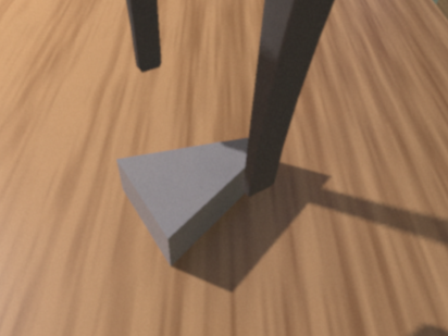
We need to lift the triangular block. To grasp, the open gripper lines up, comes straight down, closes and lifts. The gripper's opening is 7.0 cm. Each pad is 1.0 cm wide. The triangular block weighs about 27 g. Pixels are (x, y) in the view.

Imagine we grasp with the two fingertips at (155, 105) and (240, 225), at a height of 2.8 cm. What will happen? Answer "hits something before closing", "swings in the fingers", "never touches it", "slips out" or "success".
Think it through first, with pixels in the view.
Way in: clear.
Between the pads: nothing. They close 0.9 cm short of it.
Answer: never touches it
